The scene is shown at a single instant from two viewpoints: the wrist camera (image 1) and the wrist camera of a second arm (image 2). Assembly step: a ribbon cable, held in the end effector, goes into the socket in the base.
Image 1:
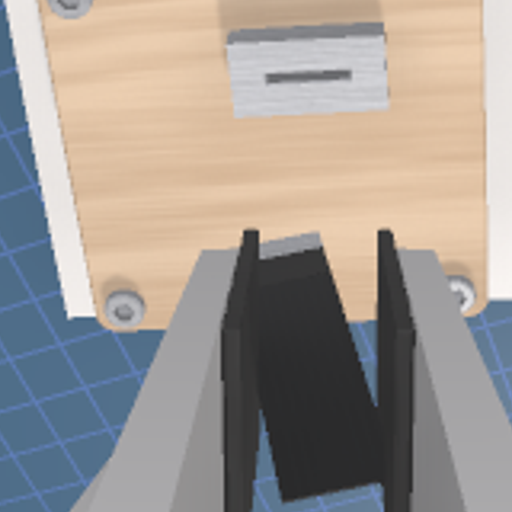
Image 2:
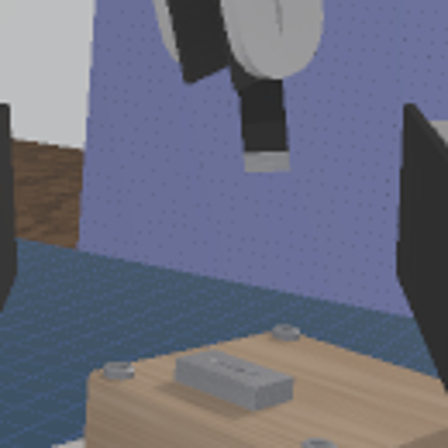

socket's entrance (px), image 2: (234, 367)
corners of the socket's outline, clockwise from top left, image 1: (266, 75), (349, 70), (350, 79), (267, 83)
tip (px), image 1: (273, 241)
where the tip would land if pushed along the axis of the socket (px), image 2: (248, 369)

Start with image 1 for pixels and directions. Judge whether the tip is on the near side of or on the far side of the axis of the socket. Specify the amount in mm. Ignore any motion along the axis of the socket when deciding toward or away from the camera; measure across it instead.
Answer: far side, 1.9 mm

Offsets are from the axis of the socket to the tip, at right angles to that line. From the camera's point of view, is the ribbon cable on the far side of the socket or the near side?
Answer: The far side

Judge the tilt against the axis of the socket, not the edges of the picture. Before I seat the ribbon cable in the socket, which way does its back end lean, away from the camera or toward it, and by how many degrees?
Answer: Toward the camera, by 5 degrees.

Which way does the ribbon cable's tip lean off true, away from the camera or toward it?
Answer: Away
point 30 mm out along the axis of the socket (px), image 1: (298, 180)
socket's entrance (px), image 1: (308, 77)

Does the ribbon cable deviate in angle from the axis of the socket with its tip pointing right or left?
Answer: left
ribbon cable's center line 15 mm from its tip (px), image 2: (261, 98)

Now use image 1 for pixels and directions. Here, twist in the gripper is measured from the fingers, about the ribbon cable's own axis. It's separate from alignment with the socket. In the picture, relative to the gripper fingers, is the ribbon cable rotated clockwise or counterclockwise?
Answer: It's rotated counterclockwise.

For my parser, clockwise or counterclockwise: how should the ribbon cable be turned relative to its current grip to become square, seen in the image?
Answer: clockwise
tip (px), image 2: (267, 171)
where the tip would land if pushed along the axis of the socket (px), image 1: (290, 87)
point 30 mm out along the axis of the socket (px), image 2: (247, 227)
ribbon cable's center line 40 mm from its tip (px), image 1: (325, 434)

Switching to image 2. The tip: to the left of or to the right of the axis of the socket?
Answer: right
